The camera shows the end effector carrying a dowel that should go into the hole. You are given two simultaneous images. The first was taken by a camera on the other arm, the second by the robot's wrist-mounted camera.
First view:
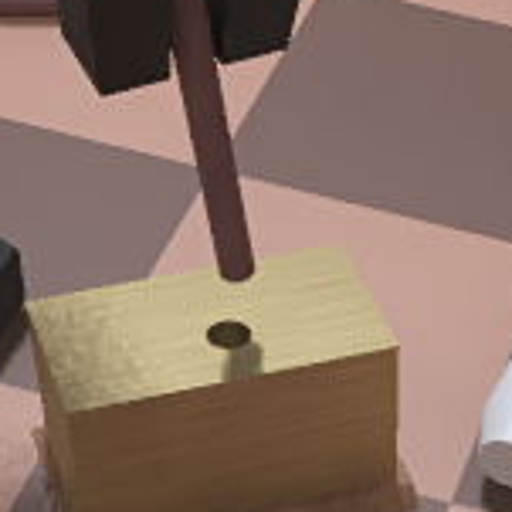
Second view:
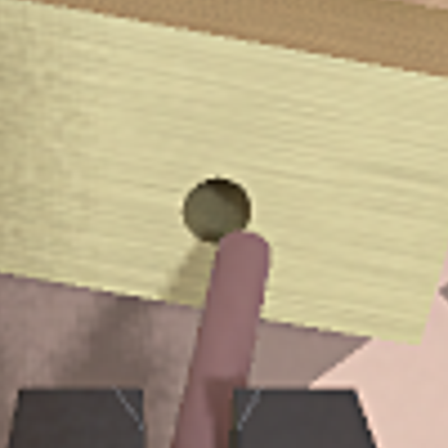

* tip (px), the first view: [238, 273]
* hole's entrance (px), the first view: [228, 334]
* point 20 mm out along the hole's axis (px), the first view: [219, 192]
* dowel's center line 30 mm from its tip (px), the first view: [196, 65]
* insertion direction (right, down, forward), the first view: [-0.03, 0.66, 0.75]
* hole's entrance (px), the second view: [217, 210]
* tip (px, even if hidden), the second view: [244, 251]
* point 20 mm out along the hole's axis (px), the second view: [232, 309]
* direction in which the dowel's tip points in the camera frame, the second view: [0.17, -0.54, 0.83]
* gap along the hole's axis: 8.5 mm
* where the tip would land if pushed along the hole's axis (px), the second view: [237, 212]
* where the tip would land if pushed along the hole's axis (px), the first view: [241, 331]
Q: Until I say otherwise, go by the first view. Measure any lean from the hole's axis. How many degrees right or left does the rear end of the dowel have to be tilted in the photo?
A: 6° right.
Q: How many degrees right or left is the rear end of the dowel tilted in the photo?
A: 6° left.
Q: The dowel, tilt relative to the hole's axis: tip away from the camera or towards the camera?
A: away
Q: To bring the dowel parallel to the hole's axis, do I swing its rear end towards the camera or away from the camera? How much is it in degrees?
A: away, 9°
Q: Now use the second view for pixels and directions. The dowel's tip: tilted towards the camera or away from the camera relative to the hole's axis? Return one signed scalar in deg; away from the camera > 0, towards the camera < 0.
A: -3
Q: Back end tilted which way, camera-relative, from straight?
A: Away from the camera.
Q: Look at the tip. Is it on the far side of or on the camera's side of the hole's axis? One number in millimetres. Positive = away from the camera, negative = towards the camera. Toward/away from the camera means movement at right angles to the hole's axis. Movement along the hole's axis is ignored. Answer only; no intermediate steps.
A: 0.4
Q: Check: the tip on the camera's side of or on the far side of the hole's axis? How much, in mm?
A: far side, 0.4 mm
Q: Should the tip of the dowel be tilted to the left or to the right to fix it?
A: The tip should be tilted to the left.
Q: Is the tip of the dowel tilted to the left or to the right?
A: The tip is tilted to the right.
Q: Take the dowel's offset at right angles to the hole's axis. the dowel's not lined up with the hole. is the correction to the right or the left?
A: to the left
